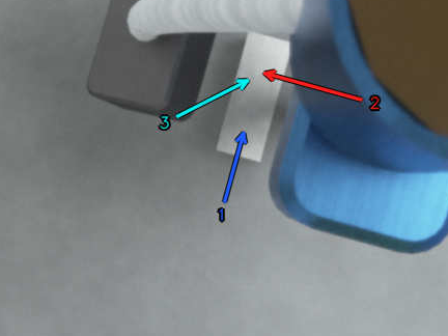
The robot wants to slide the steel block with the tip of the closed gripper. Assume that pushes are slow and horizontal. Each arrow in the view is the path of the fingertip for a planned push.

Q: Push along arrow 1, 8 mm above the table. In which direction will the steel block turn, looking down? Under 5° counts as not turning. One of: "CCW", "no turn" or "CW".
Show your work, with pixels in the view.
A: The push goes from [224, 201] to [243, 133].
In the view, it goes mostly up.
The center of mass is at [253, 98].
The push's line passes through the center of mass.
Pushing up, through the center of mass, slides it with almost no turn.
Answer: no turn
